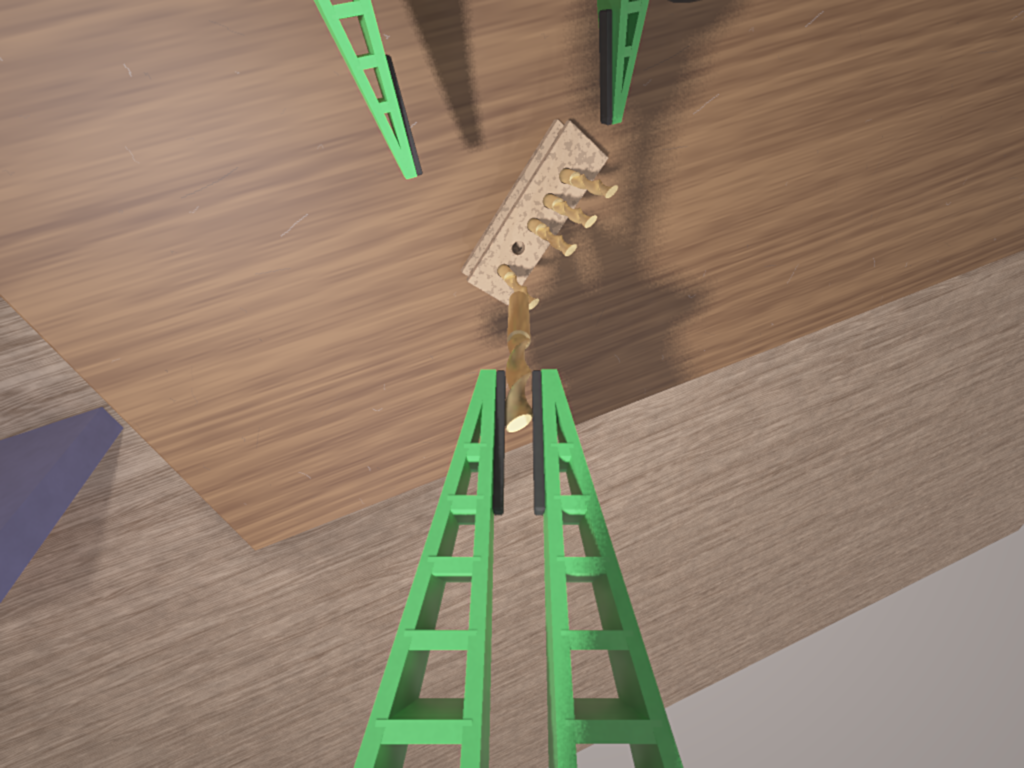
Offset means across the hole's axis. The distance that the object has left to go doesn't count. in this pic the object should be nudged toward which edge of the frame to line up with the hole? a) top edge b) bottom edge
b
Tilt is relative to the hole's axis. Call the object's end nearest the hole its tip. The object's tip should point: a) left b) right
a
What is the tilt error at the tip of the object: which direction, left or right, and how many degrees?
Right, 18°
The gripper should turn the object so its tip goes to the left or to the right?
So the tip goes to the left.
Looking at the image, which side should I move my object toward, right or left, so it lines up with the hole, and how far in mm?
Right, 27.8 mm
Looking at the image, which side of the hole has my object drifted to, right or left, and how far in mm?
Left, 27.8 mm
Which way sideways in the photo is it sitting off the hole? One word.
left
